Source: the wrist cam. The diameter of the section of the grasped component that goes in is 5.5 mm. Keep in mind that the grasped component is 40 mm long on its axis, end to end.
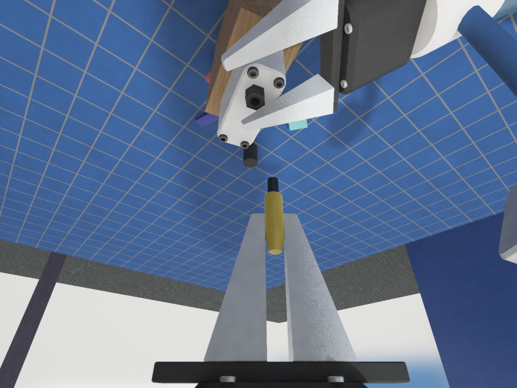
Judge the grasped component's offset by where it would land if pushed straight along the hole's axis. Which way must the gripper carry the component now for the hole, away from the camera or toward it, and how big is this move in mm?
Toward the camera, 3.4 mm.

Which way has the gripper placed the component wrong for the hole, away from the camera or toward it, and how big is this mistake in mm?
Away from the camera, 3.4 mm.

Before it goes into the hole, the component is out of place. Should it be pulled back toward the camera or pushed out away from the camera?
Pulled back

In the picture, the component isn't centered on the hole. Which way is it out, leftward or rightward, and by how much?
Rightward, 9.4 mm

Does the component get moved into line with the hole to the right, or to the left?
left

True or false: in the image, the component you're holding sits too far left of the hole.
False
